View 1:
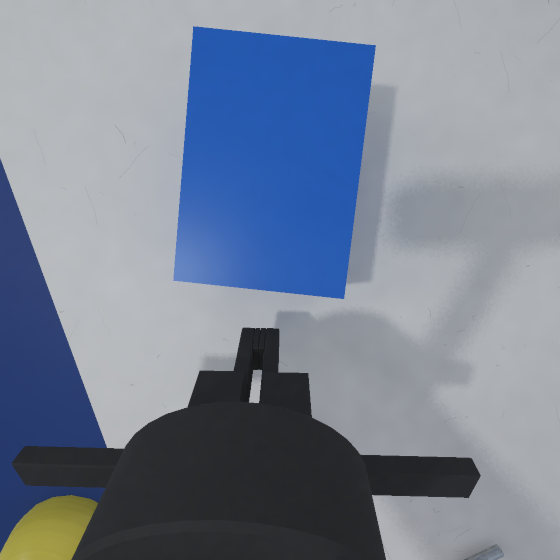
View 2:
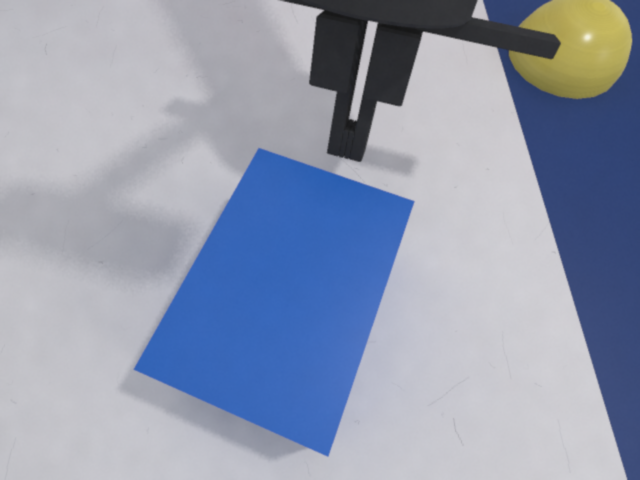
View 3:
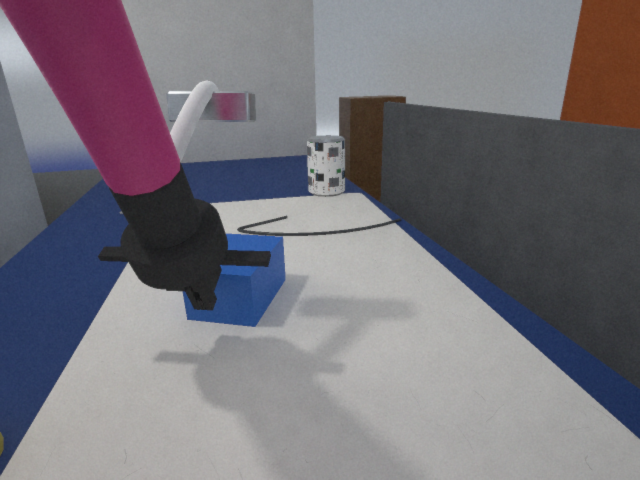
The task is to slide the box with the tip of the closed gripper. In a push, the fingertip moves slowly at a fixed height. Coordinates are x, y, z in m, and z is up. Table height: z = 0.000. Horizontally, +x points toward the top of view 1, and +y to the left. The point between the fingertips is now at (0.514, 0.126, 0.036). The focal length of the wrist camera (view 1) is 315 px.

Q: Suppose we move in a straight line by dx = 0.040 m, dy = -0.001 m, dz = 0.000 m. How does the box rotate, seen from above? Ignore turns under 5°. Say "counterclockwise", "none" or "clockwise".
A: none
